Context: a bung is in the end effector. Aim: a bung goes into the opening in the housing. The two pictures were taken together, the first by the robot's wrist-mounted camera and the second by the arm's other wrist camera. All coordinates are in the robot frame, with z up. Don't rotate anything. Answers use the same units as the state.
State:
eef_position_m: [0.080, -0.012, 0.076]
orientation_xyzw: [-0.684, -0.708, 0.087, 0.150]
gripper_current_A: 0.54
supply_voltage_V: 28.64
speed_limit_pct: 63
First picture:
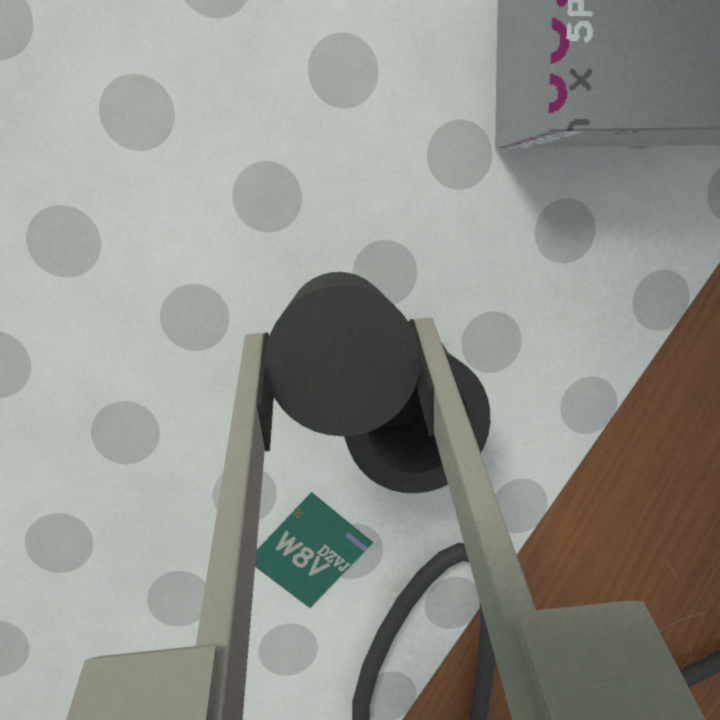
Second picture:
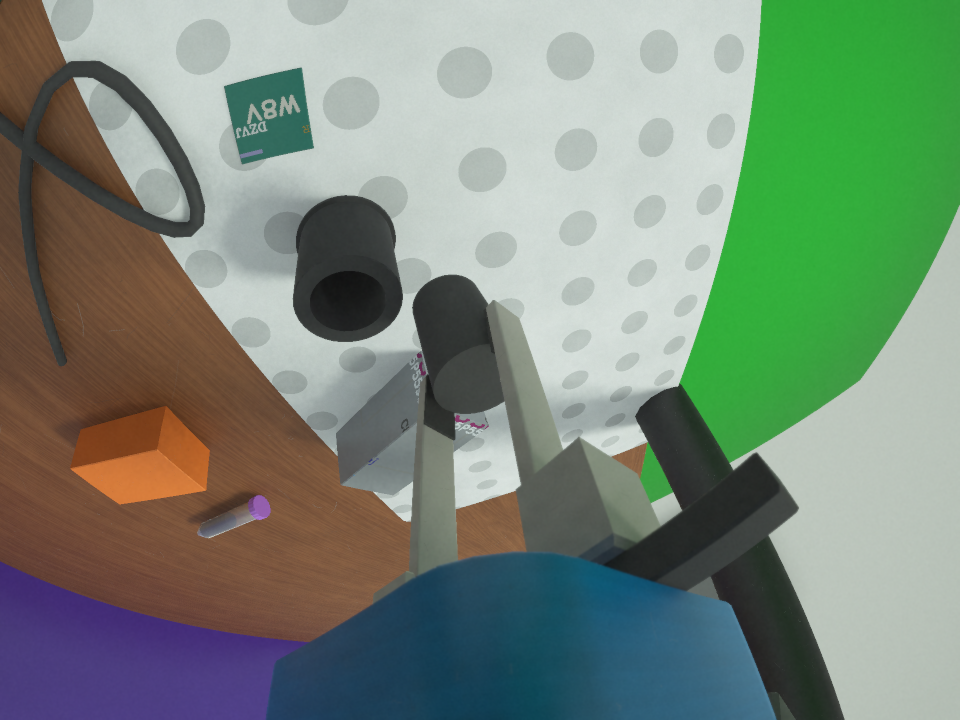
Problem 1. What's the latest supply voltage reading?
28.64 V
